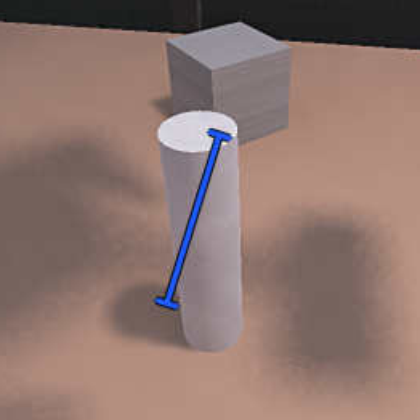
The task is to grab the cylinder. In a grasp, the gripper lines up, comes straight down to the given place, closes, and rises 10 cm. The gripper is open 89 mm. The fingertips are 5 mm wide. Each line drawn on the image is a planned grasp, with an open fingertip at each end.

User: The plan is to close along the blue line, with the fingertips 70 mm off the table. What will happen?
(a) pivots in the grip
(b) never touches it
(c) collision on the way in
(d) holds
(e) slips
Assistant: d
